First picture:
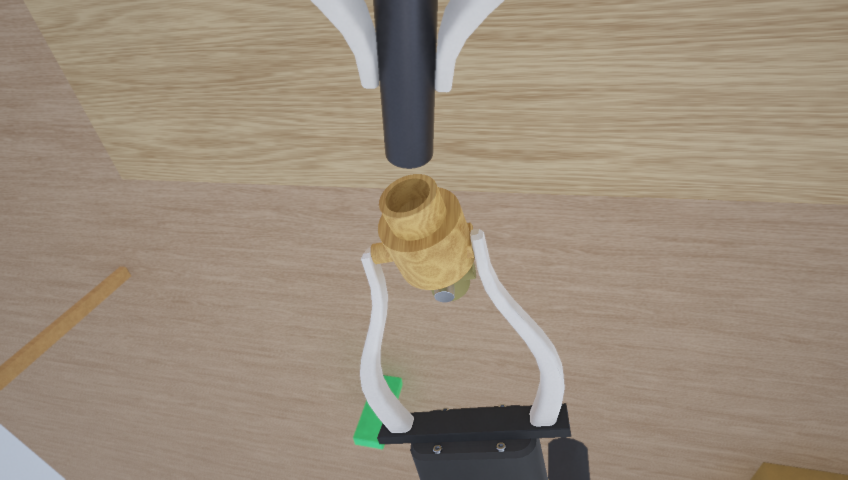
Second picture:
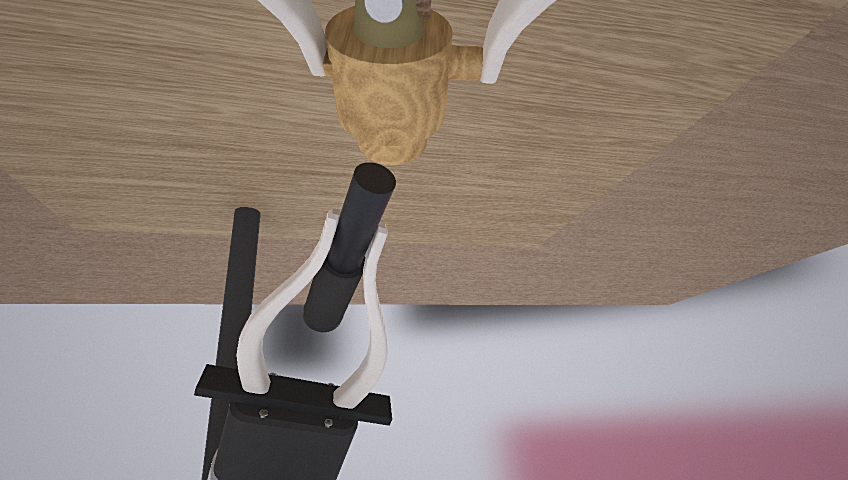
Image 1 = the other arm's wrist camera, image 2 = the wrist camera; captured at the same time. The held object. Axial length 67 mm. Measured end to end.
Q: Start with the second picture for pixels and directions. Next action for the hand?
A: Tilt the held object's back end 18° right and 5° to the far side, pivoting on its leading end. Move the held object 1.3 mm left and 1.3 mm to the far side. Then slide it straight on.
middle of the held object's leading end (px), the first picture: (407, 195)
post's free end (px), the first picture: (409, 152)
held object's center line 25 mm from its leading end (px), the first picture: (425, 233)
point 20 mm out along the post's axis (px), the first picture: (410, 190)
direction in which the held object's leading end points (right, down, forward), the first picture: [-0.31, -0.63, -0.72]
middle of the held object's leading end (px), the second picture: (392, 142)
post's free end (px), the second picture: (375, 177)
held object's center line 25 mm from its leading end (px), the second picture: (391, 83)
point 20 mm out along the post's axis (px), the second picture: (389, 141)
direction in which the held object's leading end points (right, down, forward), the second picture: [-0.03, 0.61, 0.79]
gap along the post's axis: 21.4 mm
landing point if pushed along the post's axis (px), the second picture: (377, 181)
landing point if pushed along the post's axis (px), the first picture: (406, 155)
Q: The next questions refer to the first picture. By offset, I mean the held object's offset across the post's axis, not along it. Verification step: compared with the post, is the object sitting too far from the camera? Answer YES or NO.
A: NO
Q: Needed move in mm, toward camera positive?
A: -1.4 mm
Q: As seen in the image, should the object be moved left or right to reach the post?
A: Right
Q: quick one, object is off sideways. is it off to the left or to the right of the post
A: to the left
